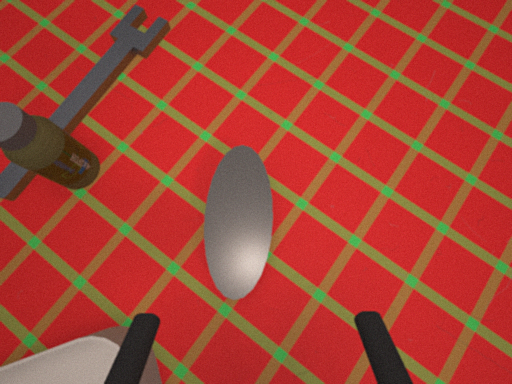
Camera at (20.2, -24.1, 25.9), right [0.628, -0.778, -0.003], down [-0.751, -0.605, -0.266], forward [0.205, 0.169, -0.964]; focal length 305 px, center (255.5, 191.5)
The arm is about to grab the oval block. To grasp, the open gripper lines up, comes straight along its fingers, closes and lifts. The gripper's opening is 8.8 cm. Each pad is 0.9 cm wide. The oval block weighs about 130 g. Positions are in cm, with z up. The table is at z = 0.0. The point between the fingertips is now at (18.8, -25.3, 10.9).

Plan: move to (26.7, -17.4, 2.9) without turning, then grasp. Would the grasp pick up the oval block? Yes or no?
No

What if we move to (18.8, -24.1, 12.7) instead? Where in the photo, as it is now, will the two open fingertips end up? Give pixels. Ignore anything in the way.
(127, 305) and (343, 303)
